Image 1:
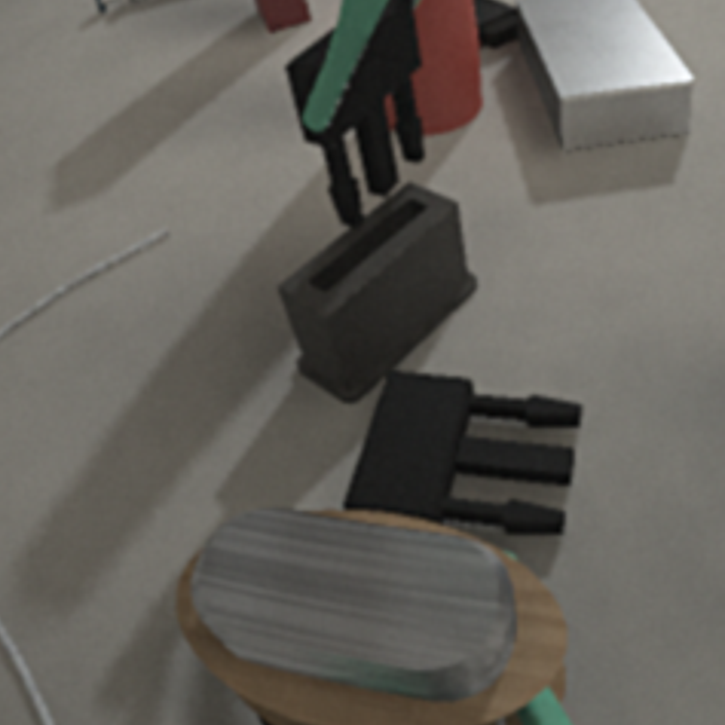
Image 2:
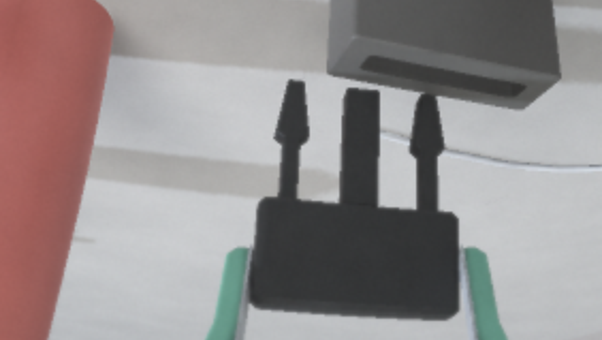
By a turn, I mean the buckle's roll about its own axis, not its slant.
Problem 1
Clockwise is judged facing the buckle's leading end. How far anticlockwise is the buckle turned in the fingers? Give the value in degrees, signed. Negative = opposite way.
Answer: 11
